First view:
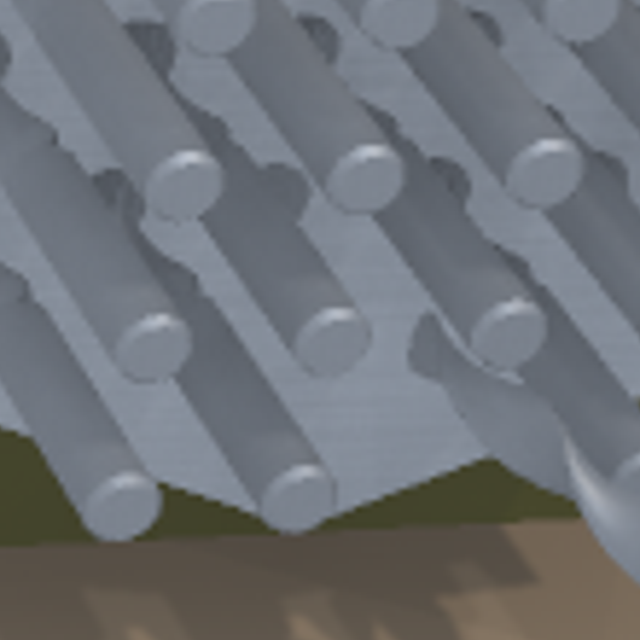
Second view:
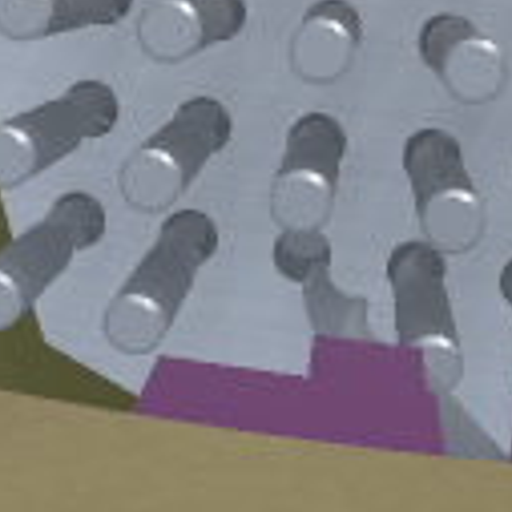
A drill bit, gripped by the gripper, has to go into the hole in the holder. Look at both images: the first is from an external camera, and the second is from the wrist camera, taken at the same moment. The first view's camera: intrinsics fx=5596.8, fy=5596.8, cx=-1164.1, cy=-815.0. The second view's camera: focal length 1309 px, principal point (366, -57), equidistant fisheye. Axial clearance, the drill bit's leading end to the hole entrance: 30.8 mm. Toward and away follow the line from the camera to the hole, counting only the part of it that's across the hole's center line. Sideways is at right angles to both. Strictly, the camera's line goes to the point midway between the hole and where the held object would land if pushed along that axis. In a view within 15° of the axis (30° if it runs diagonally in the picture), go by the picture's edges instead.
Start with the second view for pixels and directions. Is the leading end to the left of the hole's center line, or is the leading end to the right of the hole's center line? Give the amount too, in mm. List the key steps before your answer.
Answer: Leading end at (317, 284), hole at (301, 254)
Gap along the axis ≈ 30.8 mm
Pushed straight in, it lands at (323, 237)
Its miss has a component of 22.1 px to the right
Scale that way ≈ 6.22 px/mm
Offset = 22.1 / 6.22 = 3.6 mm
So: 3.6 mm right
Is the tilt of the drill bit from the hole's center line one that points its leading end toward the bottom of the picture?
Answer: No
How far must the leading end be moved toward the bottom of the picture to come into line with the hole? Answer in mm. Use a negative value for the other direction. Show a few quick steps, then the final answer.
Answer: Leading end at (317, 284), hole at (301, 254)
Gap along the axis ≈ 30.8 mm
Pushed straight in, it lands at (323, 237)
Its miss has a component of 17.0 px toward the top of the picture
Scale that way ≈ 6.02 px/mm
Offset = 17.0 / 6.02 = 2.8 mm
So: 2.8
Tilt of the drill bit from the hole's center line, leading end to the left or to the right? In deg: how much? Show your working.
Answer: Leading end at (317, 284)
50 mm back along its center line: (428, 425)
If it were straight, that would be at (299, 406)
The difference has a component of 129.2 px to the right
At about 9.91 px/mm, that's 129.2 / 9.91 = 13.0 mm
Its back end leans asin(13.0 / 50) = 15° that way, so its leading end points to the left
So: 15° left
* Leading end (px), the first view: (422, 342)
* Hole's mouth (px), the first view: (268, 200)
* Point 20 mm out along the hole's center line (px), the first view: (345, 308)
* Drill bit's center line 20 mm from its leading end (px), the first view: (554, 456)
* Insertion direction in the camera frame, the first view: [-0.17, -0.40, 0.90]
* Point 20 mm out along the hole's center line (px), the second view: (295, 284)
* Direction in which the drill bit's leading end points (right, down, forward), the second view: [-0.26, -0.05, 0.96]
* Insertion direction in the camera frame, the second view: [0.00, 0.01, 1.00]
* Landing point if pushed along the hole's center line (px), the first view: (301, 174)
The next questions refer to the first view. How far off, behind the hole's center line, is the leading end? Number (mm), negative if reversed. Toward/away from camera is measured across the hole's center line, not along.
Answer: -0.6
